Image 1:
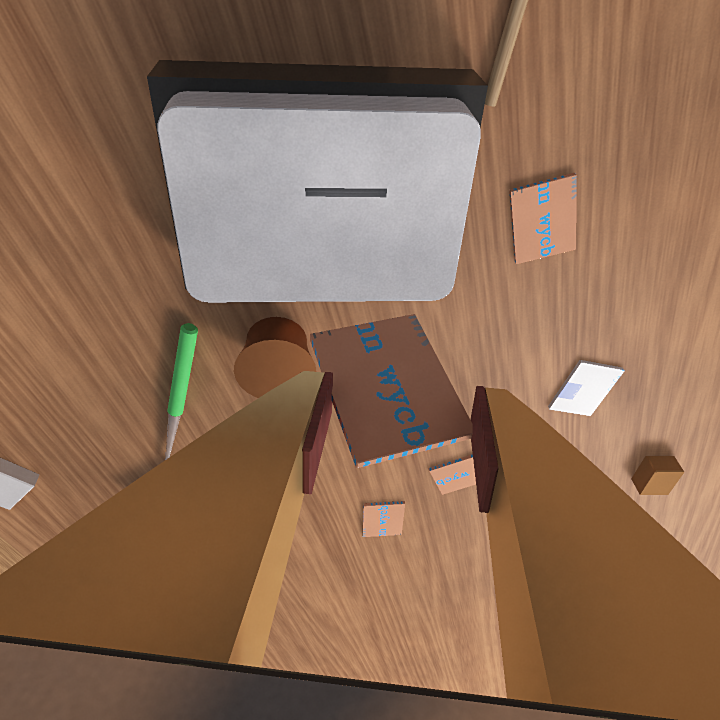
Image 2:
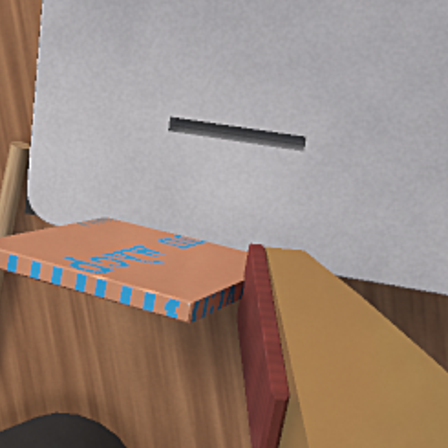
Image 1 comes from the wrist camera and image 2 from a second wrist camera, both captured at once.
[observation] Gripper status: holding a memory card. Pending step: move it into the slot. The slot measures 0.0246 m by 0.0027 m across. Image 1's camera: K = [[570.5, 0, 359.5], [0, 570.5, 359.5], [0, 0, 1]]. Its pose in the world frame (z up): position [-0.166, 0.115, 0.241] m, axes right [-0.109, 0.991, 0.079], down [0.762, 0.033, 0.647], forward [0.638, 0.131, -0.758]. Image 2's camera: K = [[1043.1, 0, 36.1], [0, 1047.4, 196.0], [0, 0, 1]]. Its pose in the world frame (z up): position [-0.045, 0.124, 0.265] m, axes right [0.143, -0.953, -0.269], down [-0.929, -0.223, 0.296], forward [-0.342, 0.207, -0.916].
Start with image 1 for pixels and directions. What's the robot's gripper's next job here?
Swing the memory card's back end 12.5 deg to the left and 13.3 deg nearer to the camera, pivoting on its leading end. Move the memory card 1.7 mm nearer to the camera. Then guide it straight in.
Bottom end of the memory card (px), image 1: (363, 326)
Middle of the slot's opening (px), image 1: (346, 192)
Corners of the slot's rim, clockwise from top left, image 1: (305, 187), (387, 188), (386, 197), (305, 196)
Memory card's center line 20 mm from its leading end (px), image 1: (395, 399)
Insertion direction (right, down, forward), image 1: [-0.08, -0.65, 0.76]
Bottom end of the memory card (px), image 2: (191, 246)
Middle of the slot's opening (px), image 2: (236, 133)
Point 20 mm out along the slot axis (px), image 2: (224, 163)
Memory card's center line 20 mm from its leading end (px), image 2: (126, 266)
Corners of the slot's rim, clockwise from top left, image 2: (170, 116), (306, 136), (304, 151), (168, 131)
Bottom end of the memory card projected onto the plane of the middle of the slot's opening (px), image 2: (238, 124)
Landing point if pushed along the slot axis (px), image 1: (345, 198)
